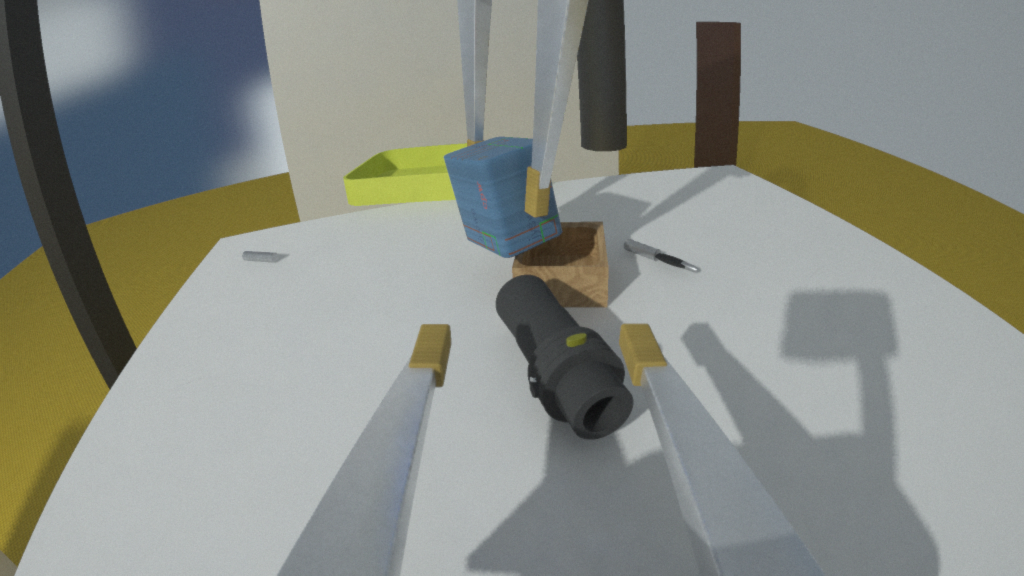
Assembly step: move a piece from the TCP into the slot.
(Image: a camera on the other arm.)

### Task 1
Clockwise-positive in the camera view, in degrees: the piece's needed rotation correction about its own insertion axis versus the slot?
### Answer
38°

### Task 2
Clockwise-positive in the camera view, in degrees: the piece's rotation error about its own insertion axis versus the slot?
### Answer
-38°

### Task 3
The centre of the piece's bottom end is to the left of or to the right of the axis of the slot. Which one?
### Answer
left

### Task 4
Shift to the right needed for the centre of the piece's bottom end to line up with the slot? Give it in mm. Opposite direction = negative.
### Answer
25.6

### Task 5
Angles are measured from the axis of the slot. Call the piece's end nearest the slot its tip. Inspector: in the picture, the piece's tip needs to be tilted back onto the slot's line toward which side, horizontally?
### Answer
Left

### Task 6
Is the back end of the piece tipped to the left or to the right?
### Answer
left

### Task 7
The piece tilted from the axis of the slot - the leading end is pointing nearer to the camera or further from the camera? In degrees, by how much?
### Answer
nearer, 1 degree

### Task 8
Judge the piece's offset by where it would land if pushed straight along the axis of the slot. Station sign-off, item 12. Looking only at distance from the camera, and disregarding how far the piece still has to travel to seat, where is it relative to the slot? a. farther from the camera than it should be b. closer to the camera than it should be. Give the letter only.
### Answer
a

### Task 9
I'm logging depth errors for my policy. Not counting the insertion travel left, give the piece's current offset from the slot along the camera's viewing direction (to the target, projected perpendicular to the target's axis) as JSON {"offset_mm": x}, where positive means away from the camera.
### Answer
{"offset_mm": 2.0}
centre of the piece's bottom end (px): (513, 236)
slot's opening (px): (561, 242)
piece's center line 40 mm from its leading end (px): (494, 164)
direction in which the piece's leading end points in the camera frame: [0.23, 0.86, 0.45]
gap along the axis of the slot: 4.3 mm
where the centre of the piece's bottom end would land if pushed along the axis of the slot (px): (513, 243)
